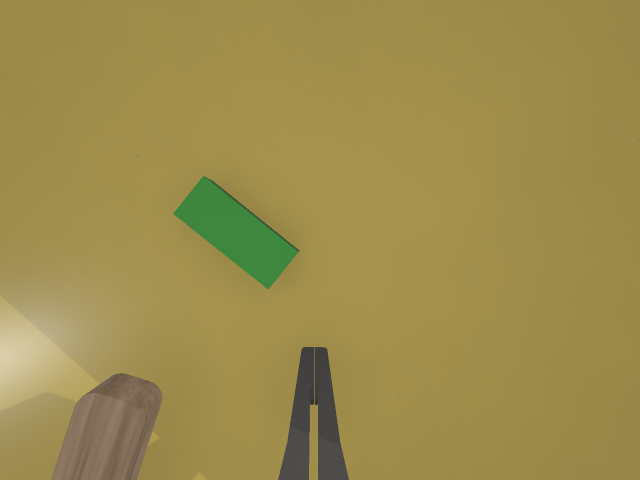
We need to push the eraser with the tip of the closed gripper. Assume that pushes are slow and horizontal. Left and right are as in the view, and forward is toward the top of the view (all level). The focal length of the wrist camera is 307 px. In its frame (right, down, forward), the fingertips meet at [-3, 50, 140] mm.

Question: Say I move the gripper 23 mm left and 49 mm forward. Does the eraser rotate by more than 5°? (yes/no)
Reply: yes

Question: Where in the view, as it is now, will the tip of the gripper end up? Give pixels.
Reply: [264, 242]

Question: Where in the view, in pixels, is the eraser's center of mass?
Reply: [239, 233]

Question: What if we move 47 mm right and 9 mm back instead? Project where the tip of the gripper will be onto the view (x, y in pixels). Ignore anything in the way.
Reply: [416, 369]

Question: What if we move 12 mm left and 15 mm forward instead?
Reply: [287, 317]
